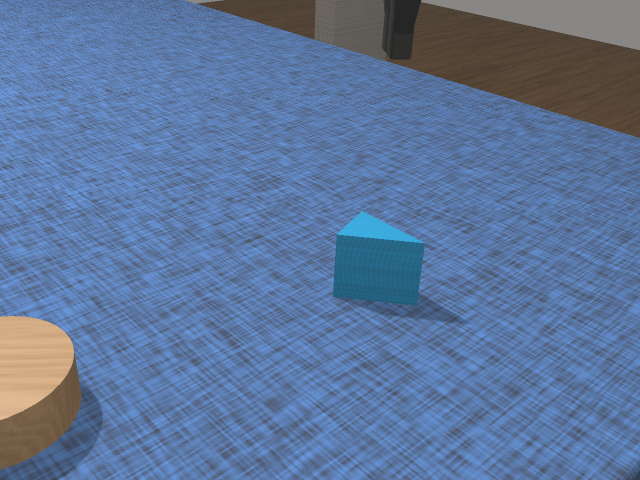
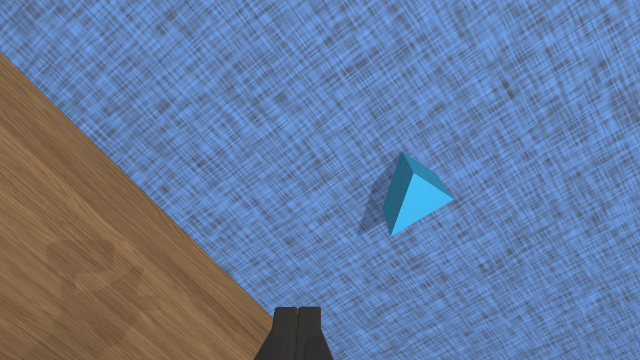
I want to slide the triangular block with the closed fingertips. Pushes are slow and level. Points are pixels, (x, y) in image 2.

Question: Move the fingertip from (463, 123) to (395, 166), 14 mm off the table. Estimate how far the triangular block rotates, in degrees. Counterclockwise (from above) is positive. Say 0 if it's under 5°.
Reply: 37
